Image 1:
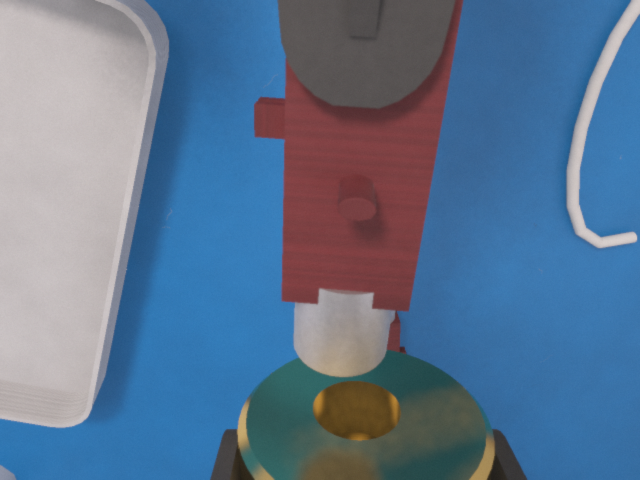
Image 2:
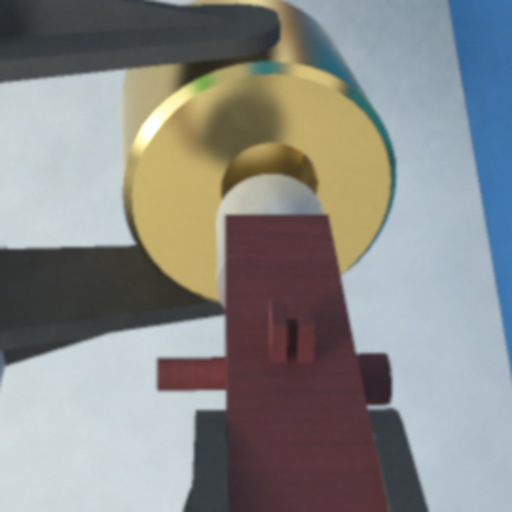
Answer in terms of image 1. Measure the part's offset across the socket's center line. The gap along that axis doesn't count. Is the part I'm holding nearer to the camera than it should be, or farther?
It's nearer than it should be.
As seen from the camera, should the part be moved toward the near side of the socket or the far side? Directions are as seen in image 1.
far
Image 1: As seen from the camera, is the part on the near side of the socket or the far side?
near
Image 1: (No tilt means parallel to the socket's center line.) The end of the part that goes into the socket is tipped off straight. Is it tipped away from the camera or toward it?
away
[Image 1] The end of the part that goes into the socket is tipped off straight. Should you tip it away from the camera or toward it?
toward
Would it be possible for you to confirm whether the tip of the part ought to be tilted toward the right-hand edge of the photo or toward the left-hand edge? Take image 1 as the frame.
It ought to be tilted toward the right-hand edge.
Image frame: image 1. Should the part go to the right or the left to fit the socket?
It should go to the right.
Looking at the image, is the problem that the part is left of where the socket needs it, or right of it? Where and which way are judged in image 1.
It's left of it.
